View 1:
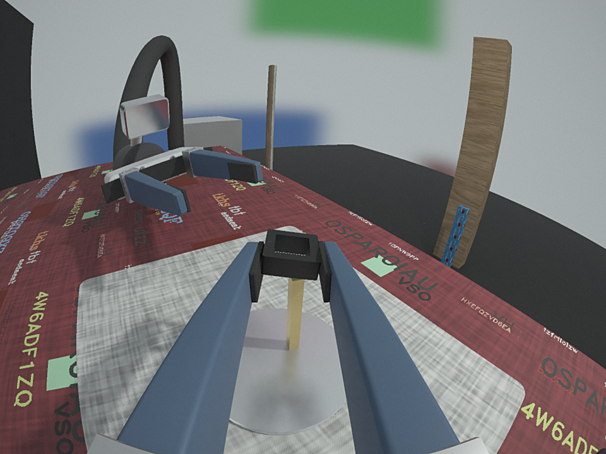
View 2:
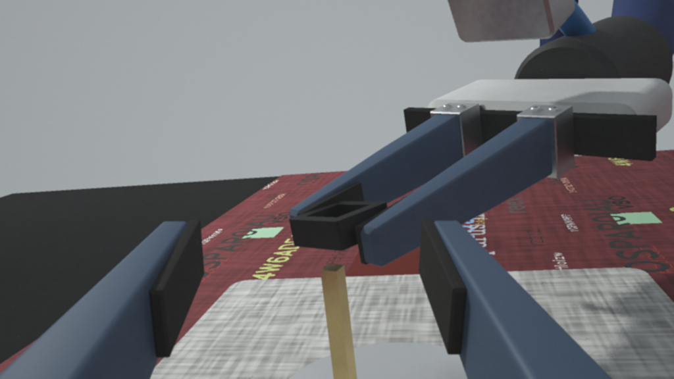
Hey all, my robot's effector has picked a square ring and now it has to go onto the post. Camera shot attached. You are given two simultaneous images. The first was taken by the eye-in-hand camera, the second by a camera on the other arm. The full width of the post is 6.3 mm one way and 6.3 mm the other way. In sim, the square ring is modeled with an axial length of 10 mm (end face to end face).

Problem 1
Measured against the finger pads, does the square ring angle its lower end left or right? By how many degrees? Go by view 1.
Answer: Left, 8 degrees
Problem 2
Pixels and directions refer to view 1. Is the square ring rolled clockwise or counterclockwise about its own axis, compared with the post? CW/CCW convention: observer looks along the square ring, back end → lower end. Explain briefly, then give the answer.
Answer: Across its lower end, its midline runs from (263, 259) to (315, 265)
Matched to the post, that would run from (264, 264) to (313, 260)
So it's rolled about 20° clockwise
=> Clockwise
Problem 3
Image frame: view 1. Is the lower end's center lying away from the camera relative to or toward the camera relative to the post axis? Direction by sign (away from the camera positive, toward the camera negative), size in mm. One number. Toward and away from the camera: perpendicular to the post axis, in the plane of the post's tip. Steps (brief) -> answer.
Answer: View 1: lower end at (289, 262), post at (296, 276)
View 2: lower end at (342, 237), post at (332, 267)
Let g be the gap along the axis, d the offset away from view 1's camera, and s the offset to the right in view 1
s ≈ -3.6 mm
In view 1 it looks 6.4 mm out along the axis: 0.79 g + 0.61 d + 0.01 s = 6.4
In view 2 it looks 9.6 mm out along the axis: 0.94 g - 0.22 d + 0.26 s = 9.6
Solving: g = 10.5 mm, d = -3.0 mm
=> -3.0
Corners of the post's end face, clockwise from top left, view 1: (288, 273), (300, 271), (304, 279), (292, 281)
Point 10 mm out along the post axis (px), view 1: (297, 259)
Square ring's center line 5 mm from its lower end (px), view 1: (291, 253)
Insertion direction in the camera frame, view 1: [-0.06, 0.89, 0.45]
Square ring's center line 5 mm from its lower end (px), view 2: (340, 223)
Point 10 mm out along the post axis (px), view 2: (329, 240)
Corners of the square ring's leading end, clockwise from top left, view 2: (292, 246), (342, 226), (392, 229), (342, 251)
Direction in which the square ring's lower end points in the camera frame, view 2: [0.18, 0.97, 0.16]
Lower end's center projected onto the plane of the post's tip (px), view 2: (345, 266)
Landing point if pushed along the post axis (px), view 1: (288, 279)
